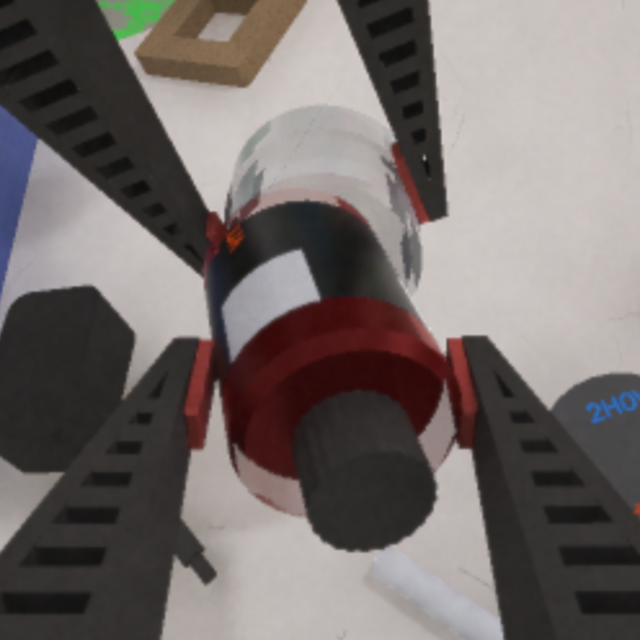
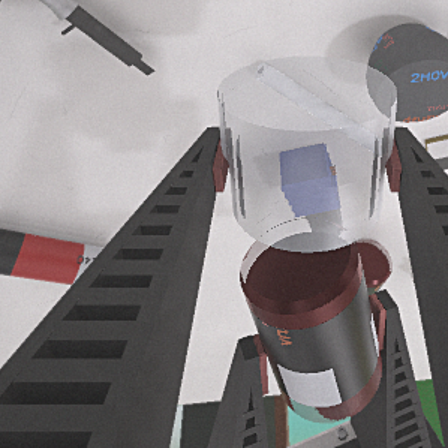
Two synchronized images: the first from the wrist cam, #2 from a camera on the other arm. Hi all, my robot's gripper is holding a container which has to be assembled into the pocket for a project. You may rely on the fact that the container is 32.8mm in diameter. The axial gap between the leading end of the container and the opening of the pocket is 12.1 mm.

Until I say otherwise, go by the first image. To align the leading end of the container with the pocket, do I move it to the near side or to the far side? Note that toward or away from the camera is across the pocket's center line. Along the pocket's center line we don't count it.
far side

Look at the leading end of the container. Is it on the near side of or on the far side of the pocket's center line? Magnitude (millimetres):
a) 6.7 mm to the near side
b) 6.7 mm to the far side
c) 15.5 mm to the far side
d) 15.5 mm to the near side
a

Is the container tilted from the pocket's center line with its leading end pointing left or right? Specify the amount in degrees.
11 degrees left

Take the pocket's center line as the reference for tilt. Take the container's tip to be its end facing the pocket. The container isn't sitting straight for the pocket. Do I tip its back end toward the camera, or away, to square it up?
Away
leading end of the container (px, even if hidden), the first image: (290, 265)
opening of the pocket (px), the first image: (322, 264)
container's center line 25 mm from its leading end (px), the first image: (316, 338)
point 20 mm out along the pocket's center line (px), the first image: (321, 320)
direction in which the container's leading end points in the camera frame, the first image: [-0.19, -0.47, 0.86]
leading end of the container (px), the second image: (297, 255)
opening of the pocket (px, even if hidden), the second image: (307, 198)
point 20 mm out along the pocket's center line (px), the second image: (307, 255)
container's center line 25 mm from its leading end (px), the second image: (315, 318)
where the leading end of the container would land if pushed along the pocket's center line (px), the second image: (296, 219)
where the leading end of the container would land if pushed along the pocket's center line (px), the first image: (293, 234)

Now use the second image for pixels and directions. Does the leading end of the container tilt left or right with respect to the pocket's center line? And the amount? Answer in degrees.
11 degrees left

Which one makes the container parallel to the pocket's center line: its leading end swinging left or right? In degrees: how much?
11 degrees right
